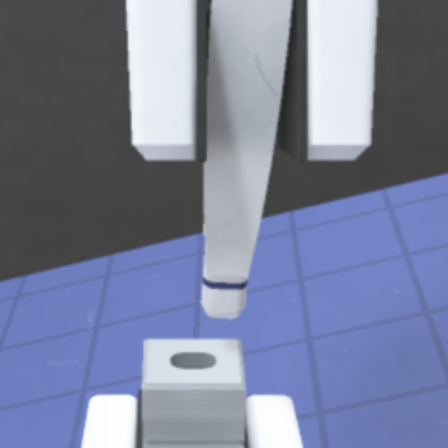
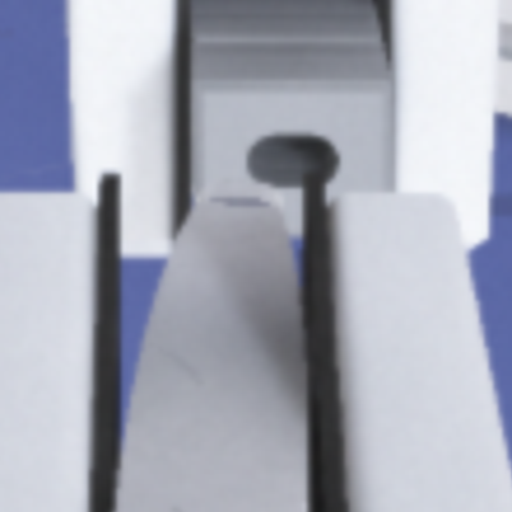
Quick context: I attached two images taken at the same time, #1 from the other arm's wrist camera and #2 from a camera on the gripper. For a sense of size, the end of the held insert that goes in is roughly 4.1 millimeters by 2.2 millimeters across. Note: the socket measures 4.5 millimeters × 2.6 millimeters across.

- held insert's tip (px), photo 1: [222, 313]
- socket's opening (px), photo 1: [193, 360]
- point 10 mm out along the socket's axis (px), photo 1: [193, 269]
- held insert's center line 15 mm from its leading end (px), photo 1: [234, 170]
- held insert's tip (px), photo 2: [240, 198]
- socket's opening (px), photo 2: [292, 161]
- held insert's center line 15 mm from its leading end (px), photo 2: [230, 328]
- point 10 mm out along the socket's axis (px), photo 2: [302, 242]
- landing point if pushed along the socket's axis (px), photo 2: [237, 156]
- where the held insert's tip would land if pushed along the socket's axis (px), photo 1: [221, 362]

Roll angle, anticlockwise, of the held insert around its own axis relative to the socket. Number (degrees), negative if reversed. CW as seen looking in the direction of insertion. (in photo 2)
0

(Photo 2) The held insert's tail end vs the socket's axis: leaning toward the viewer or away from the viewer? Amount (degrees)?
toward, 1°

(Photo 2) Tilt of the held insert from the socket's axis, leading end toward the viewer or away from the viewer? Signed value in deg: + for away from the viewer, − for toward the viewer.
+1

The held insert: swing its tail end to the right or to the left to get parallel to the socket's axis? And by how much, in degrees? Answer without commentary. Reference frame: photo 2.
right, 3°

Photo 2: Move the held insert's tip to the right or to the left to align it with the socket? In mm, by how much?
right, 3 mm
